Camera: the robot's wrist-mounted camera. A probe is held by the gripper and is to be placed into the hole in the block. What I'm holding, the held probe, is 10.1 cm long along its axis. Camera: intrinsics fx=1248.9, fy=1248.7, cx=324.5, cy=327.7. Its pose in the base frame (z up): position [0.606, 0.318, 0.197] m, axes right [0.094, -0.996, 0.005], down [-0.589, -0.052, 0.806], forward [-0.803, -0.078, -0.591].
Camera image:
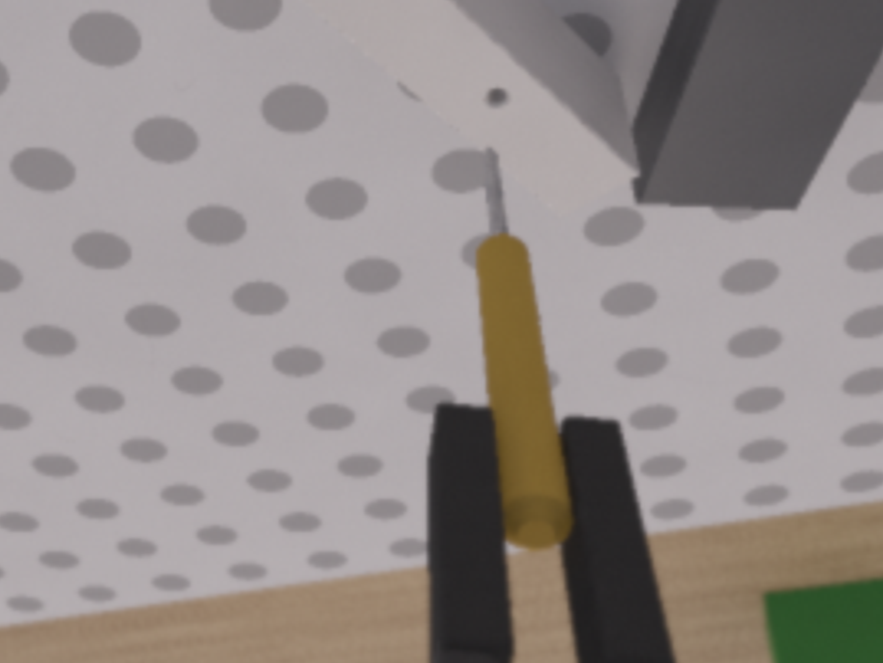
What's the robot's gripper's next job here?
Tilt the probe's back end 22° farther from the camera, pivoting on its tip. Move the probe 2.5 mm right and 2.7 mm farther from the camera. Then guide it straight in.

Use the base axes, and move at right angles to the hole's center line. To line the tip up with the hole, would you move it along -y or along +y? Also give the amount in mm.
-y, 3.1 mm

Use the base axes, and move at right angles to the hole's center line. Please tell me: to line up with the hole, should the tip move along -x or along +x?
-x

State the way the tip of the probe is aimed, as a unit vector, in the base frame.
[-0.36, -0.10, -0.93]

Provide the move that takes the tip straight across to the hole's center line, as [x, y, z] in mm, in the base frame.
[-1.9, -3.1, 0.0]
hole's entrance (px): x=496, y=97
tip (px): x=488, y=146
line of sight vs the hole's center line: 44°
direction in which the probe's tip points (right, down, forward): [0.06, -0.53, 0.85]
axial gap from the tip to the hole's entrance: 14.5 mm
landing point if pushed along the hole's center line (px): x=482, y=89
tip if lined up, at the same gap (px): x=504, y=155
